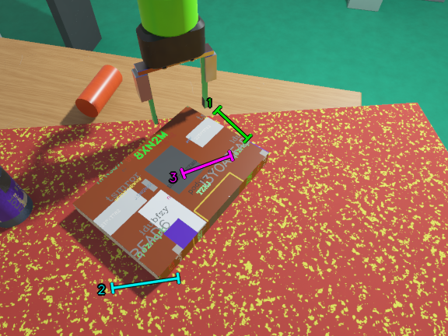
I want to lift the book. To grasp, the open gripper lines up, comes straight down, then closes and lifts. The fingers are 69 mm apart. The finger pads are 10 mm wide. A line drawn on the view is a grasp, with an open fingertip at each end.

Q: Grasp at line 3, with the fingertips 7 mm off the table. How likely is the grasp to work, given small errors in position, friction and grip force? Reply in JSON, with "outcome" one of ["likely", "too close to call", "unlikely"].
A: {"outcome": "unlikely"}
